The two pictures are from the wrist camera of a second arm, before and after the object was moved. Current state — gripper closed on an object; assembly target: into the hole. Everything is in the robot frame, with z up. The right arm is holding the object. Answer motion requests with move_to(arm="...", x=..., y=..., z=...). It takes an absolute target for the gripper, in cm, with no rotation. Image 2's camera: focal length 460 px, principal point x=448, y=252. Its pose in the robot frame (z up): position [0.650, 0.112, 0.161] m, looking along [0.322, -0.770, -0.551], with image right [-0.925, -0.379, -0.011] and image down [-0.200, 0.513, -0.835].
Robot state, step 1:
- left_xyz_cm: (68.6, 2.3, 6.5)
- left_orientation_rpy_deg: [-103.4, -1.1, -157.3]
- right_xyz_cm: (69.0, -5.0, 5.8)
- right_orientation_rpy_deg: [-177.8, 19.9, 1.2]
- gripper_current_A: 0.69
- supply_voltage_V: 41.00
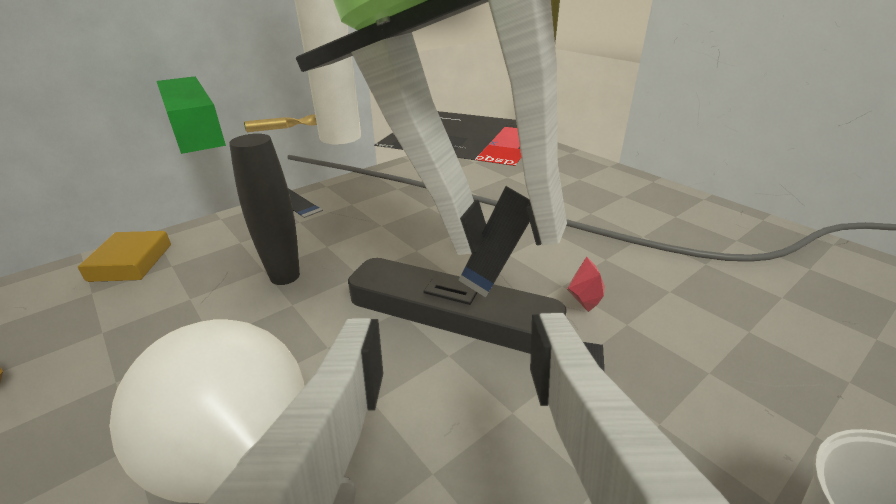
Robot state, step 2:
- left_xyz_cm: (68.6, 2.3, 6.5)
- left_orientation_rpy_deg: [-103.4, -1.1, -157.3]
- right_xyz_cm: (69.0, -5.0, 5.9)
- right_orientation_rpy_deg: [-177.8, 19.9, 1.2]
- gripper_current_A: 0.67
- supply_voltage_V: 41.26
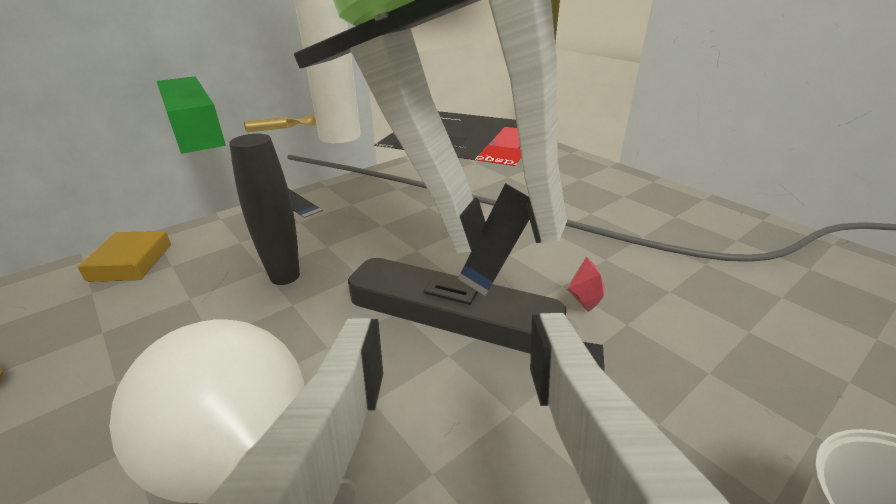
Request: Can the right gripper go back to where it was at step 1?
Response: move_to(arm="right", x=69.0, y=-5.0, z=5.8)
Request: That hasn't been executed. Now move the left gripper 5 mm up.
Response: move_to(arm="left", x=68.6, y=2.3, z=7.0)
